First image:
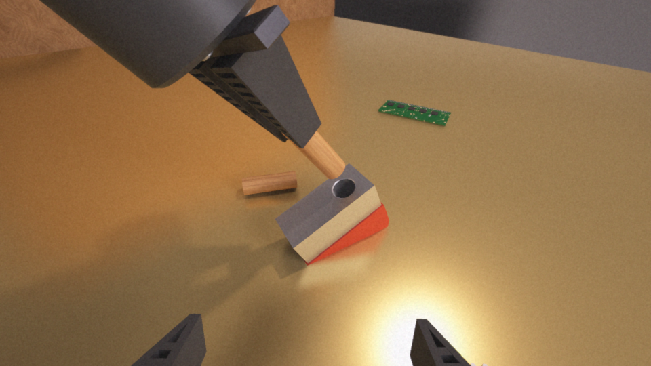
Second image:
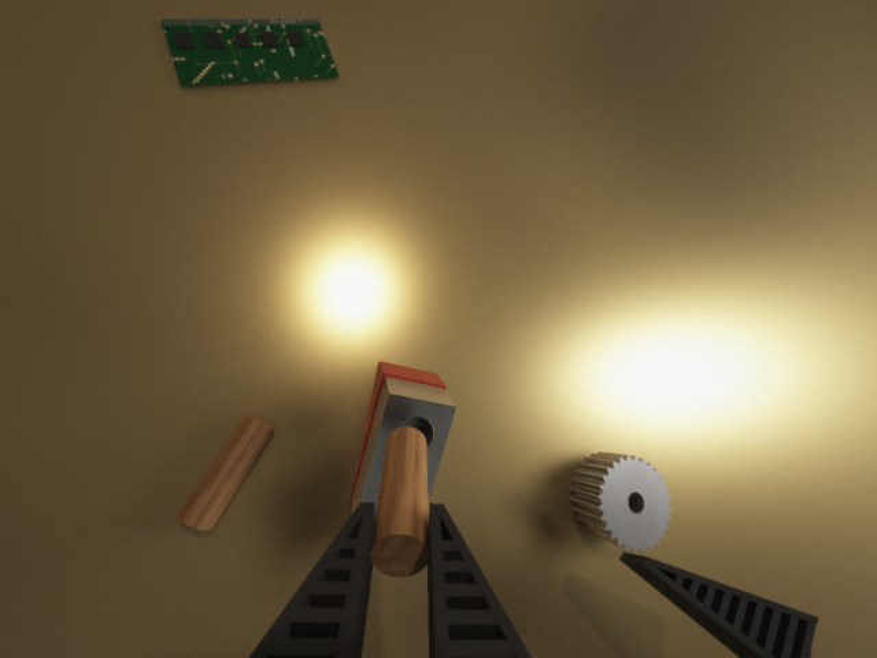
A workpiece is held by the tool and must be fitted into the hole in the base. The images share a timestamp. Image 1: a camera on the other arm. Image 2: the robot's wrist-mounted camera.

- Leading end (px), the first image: [335, 169]
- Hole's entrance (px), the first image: [343, 187]
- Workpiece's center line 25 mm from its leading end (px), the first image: [310, 143]
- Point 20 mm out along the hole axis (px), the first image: [333, 167]
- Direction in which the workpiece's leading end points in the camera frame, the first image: [0.54, 0.53, 0.65]
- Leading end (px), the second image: [406, 443]
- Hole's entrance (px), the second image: [415, 435]
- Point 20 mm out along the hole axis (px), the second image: [424, 463]
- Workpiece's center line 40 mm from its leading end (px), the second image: [400, 549]
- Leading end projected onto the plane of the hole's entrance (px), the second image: [402, 428]
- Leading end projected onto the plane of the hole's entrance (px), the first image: [341, 181]

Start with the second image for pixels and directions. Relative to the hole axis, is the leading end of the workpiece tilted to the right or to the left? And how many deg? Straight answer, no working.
Right, 11.9 degrees

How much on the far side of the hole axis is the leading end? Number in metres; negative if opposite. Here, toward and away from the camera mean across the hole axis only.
-0.0043

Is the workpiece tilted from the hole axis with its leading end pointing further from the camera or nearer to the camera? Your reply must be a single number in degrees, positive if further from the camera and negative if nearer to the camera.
-6.5

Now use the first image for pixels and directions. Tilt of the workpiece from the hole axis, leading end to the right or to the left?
Right

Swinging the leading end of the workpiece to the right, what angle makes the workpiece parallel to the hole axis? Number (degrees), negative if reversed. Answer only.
-13.0

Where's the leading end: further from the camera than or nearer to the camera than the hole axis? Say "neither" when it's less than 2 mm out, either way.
Further

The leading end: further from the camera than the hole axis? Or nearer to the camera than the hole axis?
Further
